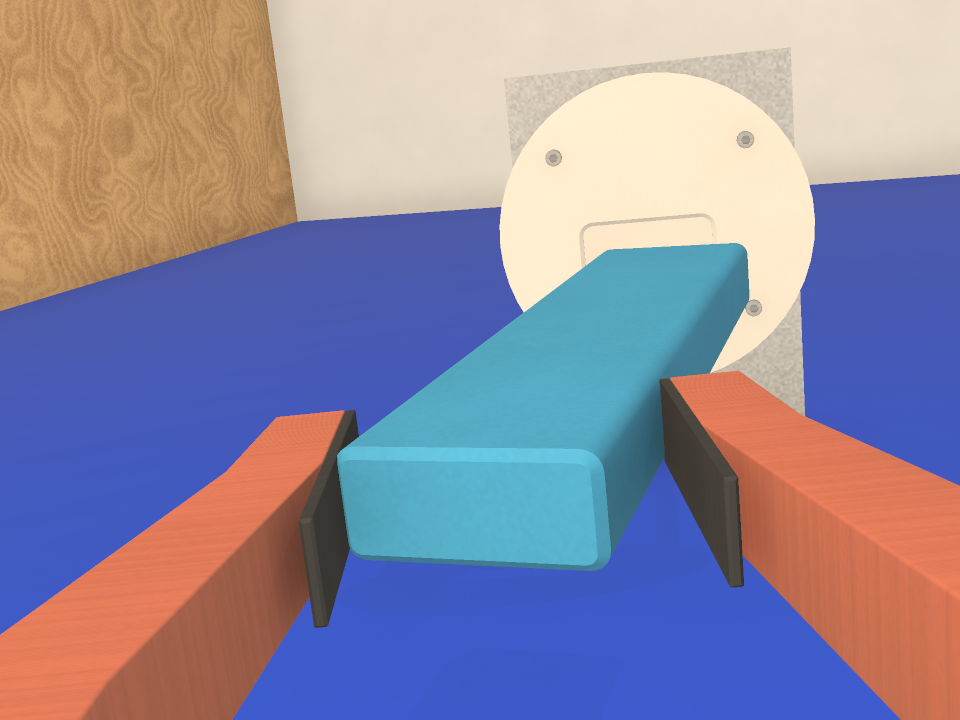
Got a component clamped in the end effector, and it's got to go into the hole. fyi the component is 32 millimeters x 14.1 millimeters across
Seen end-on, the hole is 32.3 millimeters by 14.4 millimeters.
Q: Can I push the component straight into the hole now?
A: No. Swing the component's back end 11° right, pivoting on its leading end. Shift the component 0.0059 m left. Then guide it straight in.
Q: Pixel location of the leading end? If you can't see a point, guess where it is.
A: (674, 277)
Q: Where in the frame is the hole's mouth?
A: (648, 250)
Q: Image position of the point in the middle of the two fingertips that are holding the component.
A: (511, 435)
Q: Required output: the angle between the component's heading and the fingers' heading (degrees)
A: 20
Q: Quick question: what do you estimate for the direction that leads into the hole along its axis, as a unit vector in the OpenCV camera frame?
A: [0.15, -0.24, 0.96]
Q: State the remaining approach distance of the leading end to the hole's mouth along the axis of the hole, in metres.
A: Can't tell exactly from nearly end-on: about 0.0220 to 0.0520 m. A look from the side would help.
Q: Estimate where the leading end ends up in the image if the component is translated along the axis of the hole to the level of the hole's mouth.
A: (671, 249)
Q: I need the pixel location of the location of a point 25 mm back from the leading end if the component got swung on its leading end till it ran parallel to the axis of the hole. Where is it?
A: (676, 299)
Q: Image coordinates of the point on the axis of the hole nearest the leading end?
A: (647, 278)
